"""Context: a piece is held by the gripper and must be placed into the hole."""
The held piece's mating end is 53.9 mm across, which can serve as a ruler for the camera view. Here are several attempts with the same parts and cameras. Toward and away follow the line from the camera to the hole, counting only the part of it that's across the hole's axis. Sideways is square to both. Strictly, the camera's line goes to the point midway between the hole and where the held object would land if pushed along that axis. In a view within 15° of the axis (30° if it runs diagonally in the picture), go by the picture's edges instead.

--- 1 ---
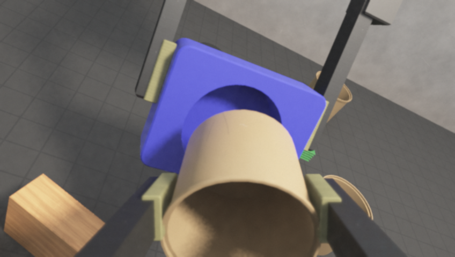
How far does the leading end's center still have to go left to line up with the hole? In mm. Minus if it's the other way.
-2
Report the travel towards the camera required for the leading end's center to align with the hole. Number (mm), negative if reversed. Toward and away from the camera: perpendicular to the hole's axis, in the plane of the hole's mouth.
3
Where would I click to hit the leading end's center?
(240, 157)
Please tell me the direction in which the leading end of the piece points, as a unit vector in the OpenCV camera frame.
[0.03, -0.52, 0.85]

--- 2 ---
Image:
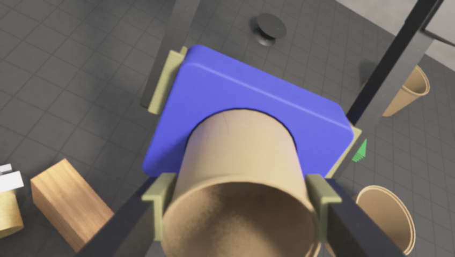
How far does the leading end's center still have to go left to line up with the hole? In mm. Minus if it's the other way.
0
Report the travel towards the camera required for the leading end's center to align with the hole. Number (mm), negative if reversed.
0
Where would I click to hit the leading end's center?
(240, 157)
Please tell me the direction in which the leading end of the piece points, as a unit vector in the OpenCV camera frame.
[0.03, -0.52, 0.85]

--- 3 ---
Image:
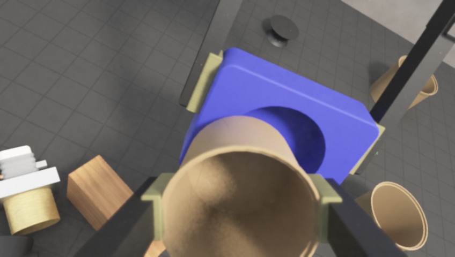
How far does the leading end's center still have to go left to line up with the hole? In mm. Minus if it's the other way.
-18
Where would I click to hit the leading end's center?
(238, 167)
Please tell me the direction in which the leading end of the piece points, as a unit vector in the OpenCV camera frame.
[0.02, -0.28, 0.96]

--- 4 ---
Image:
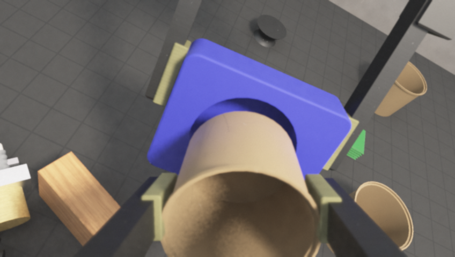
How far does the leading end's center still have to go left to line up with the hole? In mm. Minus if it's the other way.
-1
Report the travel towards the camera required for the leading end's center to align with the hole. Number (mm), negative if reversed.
3
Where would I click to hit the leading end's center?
(240, 160)
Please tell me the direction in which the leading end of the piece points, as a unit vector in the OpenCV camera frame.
[0.03, -0.45, 0.89]

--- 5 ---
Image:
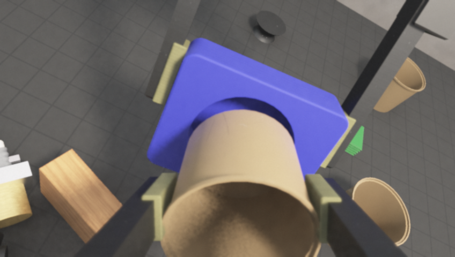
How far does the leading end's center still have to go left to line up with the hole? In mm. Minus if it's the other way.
0
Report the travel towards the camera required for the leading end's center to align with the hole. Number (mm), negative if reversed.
0
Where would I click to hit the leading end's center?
(240, 157)
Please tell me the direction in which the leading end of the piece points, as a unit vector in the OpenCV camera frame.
[0.03, -0.52, 0.85]

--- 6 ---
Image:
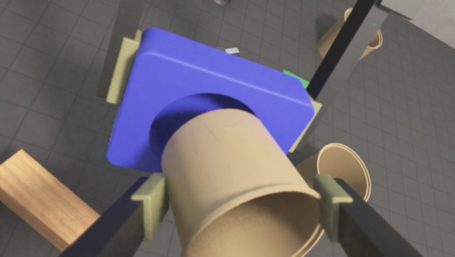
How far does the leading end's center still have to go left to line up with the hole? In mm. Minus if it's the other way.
4
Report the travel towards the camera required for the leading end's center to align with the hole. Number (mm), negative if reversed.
3
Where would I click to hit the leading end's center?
(216, 154)
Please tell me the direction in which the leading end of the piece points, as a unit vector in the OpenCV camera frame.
[-0.33, -0.60, 0.73]

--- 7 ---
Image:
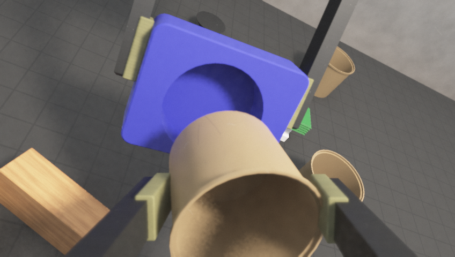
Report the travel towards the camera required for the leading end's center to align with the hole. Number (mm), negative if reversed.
13
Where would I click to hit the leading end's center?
(223, 159)
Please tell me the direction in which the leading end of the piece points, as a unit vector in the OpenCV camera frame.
[-0.20, -0.47, 0.86]

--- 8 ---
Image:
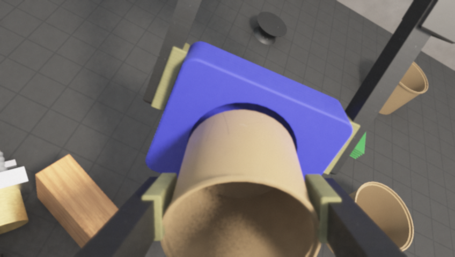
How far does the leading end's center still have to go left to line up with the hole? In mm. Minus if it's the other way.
-1
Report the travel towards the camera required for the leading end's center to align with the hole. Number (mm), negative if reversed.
0
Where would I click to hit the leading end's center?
(240, 157)
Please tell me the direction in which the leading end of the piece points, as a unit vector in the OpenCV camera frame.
[0.03, -0.52, 0.85]
